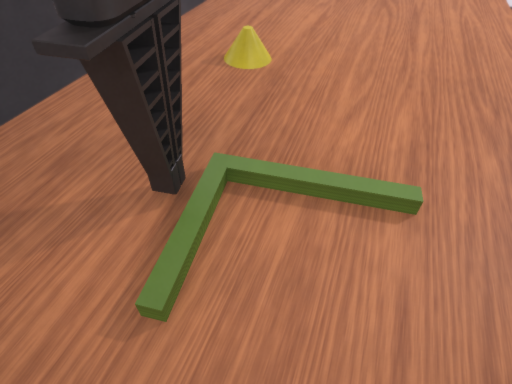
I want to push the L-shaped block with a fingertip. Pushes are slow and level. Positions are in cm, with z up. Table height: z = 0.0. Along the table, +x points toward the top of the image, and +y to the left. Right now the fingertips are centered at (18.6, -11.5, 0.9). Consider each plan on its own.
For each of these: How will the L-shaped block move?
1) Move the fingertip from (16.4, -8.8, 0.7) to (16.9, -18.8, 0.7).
It slides along with almost no turn.
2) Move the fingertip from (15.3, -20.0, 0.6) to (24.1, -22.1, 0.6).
It slides, and turns counterclockwise by about 5° (seen from above).
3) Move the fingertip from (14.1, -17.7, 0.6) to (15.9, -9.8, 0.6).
It slides, and turns clockwise by about 15° (seen from above).
